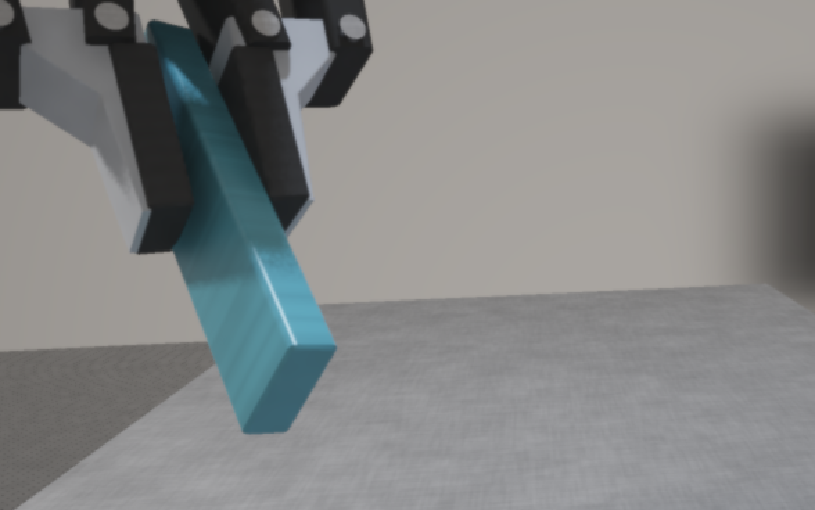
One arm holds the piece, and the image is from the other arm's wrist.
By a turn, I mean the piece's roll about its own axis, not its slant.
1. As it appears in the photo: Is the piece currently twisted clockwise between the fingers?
yes

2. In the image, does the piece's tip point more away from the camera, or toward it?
toward

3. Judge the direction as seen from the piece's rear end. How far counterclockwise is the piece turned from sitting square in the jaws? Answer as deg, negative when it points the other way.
15

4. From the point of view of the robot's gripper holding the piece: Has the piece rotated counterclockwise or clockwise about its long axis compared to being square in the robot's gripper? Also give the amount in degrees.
counterclockwise, 15°

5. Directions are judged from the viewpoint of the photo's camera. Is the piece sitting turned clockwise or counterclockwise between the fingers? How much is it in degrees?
clockwise, 15°
